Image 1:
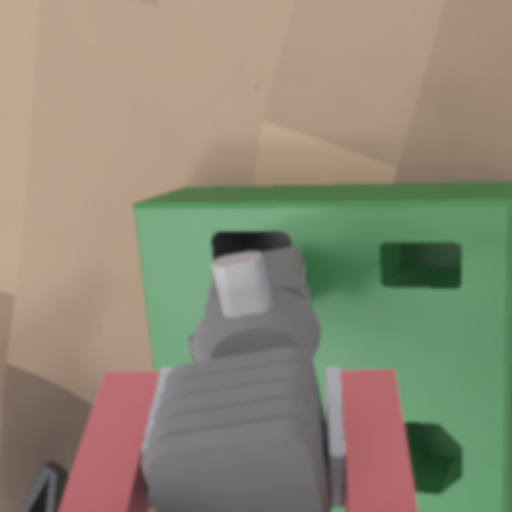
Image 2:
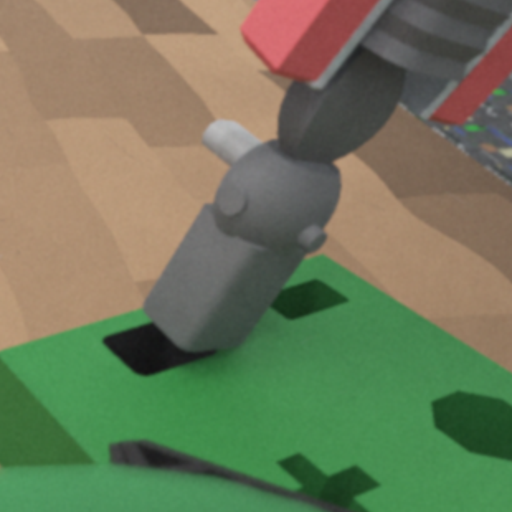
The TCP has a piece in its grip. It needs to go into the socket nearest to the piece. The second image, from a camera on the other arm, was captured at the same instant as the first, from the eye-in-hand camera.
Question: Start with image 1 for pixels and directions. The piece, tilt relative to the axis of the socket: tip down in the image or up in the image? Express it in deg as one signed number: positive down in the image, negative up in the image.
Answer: -7
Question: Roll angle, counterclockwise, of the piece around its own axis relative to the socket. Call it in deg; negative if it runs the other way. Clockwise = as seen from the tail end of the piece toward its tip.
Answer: 5
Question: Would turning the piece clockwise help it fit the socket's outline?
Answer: Yes.
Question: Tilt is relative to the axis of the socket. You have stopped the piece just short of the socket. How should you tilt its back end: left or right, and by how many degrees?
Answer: Left, 19°
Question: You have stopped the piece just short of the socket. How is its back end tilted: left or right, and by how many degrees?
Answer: Right, 19°
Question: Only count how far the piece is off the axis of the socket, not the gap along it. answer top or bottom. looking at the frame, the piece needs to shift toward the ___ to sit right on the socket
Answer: top
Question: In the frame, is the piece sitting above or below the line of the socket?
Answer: Below
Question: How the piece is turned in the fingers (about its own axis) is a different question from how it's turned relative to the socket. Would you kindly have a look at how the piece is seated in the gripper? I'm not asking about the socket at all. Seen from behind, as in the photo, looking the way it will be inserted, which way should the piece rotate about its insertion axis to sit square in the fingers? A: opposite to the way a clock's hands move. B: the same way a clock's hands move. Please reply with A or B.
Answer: B
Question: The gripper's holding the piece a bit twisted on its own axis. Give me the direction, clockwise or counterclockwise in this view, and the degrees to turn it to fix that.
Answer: Clockwise, 10°
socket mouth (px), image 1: x=252, y=262
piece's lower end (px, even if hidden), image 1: x=263, y=281
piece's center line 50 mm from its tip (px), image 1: x=252, y=384
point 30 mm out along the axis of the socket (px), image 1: x=198, y=295
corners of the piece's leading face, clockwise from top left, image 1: x=215, y=260, x=298, y=245, x=309, y=302, x=228, y=316
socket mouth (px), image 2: x=158, y=345
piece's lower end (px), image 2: x=191, y=326
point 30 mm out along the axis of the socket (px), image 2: x=185, y=217
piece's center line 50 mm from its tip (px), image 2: x=339, y=104
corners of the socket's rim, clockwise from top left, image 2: x=96, y=338, x=175, y=314, x=222, y=352, x=140, y=379
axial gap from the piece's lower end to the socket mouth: 5.4 mm
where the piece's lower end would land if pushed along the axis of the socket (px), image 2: x=186, y=347
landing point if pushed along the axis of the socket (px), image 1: x=271, y=276
